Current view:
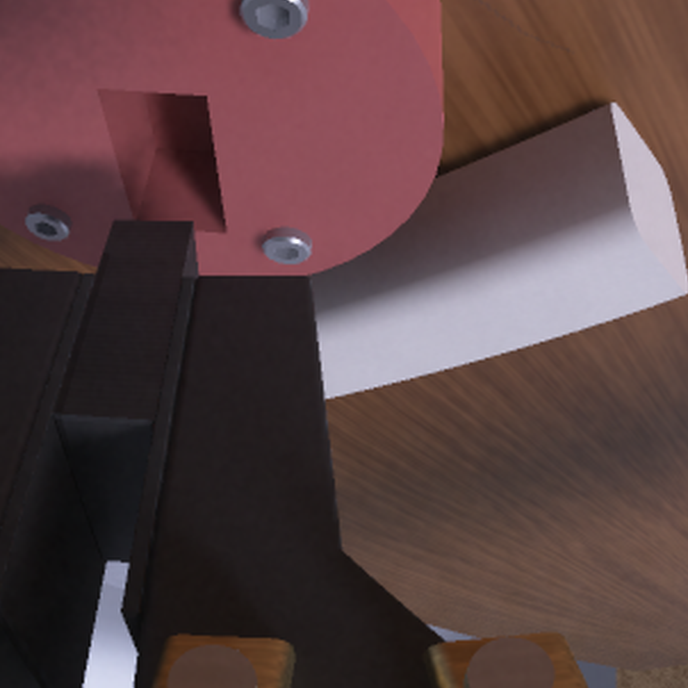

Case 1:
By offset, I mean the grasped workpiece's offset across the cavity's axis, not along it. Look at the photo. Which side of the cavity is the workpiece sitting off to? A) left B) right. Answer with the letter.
B

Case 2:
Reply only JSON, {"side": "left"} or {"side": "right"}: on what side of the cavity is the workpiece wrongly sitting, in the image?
{"side": "right"}

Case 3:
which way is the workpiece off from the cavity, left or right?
right

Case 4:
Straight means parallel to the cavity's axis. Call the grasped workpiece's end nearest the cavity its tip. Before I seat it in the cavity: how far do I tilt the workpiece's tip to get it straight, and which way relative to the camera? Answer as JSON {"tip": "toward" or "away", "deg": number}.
{"tip": "toward", "deg": 20}

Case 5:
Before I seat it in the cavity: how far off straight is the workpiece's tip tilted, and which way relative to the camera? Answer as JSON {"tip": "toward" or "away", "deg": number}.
{"tip": "away", "deg": 20}

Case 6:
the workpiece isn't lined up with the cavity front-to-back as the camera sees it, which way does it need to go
back, away from the camera
